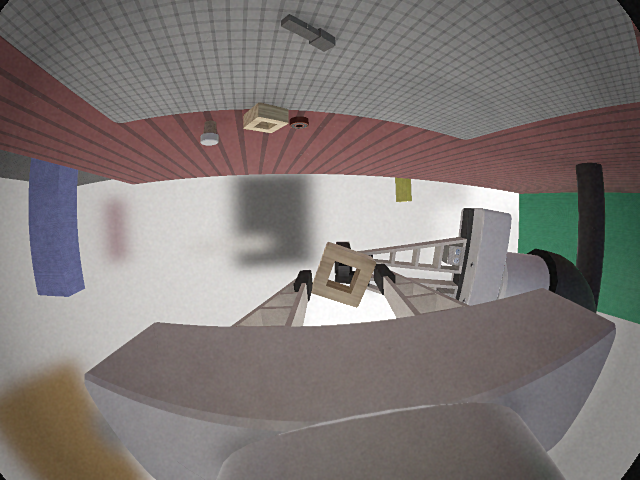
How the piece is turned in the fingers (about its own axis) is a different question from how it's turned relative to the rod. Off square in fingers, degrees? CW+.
+24°
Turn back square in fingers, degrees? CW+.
-24°
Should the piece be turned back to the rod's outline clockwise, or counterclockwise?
counterclockwise
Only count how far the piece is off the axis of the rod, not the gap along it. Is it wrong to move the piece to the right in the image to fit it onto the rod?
No
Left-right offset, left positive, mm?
1.7 mm
